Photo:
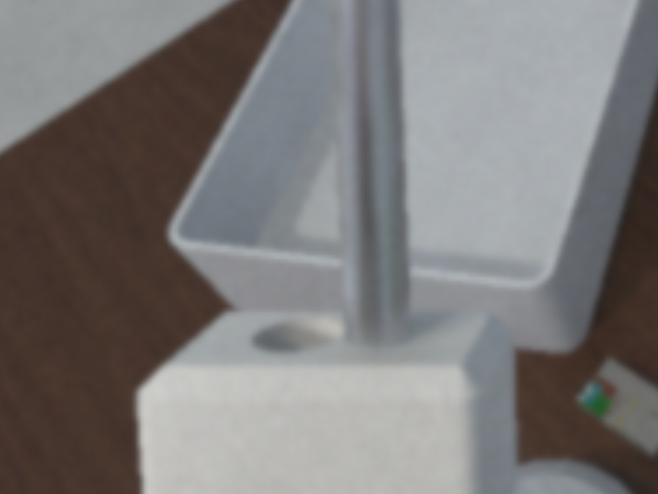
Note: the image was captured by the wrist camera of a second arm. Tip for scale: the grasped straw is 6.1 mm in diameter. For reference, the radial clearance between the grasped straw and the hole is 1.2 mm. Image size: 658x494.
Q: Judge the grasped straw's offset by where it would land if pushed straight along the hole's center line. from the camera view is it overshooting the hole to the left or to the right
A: to the right
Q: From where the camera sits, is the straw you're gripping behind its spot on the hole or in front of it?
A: In front
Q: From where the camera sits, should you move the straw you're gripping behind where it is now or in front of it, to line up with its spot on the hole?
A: Behind
